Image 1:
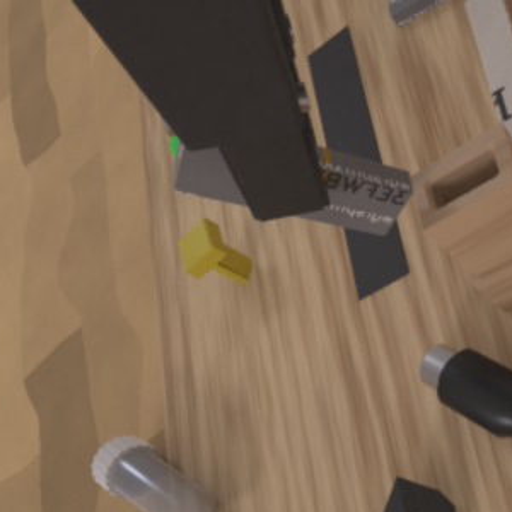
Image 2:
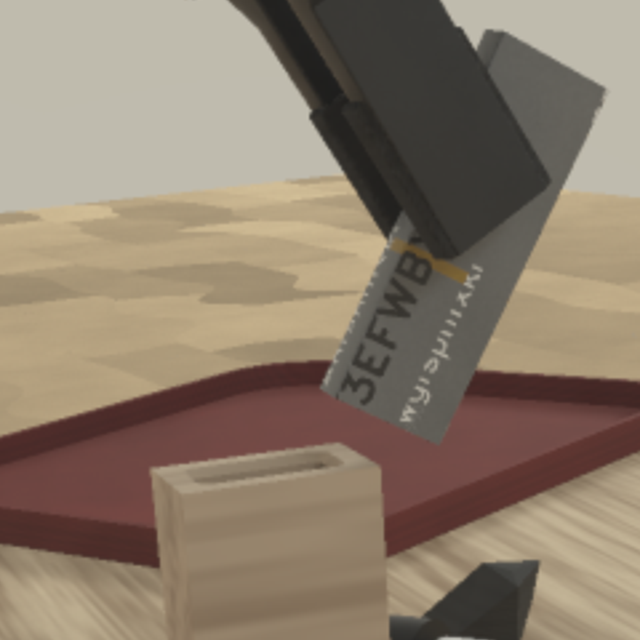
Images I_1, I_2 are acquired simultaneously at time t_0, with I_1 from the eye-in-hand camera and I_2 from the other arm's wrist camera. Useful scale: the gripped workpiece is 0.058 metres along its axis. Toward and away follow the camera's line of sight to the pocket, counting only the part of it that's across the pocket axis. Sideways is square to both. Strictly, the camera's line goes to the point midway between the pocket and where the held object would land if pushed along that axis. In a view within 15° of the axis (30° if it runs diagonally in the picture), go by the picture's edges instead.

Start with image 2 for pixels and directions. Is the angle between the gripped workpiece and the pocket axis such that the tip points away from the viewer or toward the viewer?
toward

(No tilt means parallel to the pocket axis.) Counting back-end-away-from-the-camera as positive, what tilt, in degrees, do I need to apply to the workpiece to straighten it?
-7 degrees

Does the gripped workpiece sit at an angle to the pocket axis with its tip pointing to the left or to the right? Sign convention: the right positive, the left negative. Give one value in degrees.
-29

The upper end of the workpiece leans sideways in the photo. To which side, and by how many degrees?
Right, 29°

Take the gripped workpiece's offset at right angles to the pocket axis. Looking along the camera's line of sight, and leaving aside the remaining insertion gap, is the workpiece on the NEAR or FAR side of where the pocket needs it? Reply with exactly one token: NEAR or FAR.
FAR

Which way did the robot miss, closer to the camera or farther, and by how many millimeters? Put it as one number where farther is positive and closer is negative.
+7.0 mm

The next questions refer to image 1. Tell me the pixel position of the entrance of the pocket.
x=461, y=176

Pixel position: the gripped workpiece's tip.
x=396, y=204

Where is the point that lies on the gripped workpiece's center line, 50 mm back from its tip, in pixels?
x=213, y=159

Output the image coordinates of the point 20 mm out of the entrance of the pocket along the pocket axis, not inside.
x=425, y=135

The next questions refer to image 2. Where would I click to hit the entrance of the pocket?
x=263, y=467

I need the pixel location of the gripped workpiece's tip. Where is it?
x=379, y=417

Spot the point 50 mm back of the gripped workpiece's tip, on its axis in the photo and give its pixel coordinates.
x=524, y=109

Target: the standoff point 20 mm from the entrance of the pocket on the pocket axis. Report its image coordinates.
x=253, y=335

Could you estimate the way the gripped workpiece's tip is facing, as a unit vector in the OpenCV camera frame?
[-0.42, 0.88, 0.24]

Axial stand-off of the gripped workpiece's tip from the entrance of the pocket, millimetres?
5.0 mm

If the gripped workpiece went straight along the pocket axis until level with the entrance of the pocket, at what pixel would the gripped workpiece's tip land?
x=381, y=449

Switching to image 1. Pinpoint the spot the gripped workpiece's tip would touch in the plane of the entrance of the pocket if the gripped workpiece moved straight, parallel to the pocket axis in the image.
x=405, y=213

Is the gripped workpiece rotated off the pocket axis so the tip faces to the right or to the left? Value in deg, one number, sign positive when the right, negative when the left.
26

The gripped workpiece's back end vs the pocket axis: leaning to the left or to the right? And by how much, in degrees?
left, 26°
